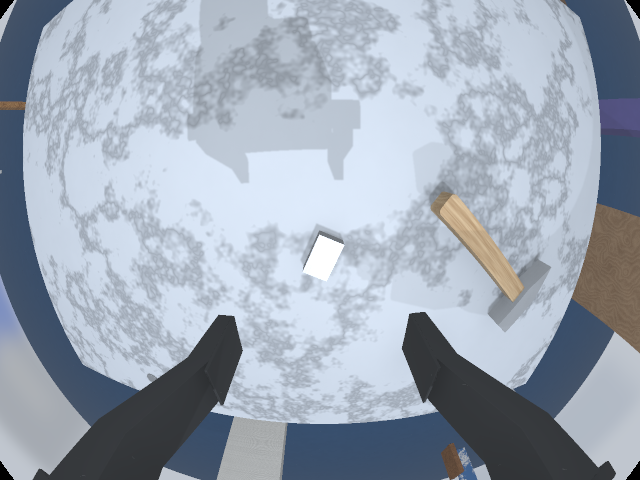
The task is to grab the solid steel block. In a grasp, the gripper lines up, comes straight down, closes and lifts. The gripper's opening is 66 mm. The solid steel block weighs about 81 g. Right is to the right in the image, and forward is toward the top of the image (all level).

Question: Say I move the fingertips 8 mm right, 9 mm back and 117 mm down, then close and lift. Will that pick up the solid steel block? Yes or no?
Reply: Yes

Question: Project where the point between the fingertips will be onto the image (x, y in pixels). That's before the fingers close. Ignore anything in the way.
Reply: (330, 251)

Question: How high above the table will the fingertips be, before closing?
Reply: 8 mm

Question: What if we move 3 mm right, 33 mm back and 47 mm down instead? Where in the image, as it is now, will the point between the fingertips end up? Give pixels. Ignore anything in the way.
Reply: (325, 328)

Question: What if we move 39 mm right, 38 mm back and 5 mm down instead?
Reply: (399, 380)

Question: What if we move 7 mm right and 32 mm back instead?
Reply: (336, 387)

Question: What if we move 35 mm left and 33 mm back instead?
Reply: (247, 383)
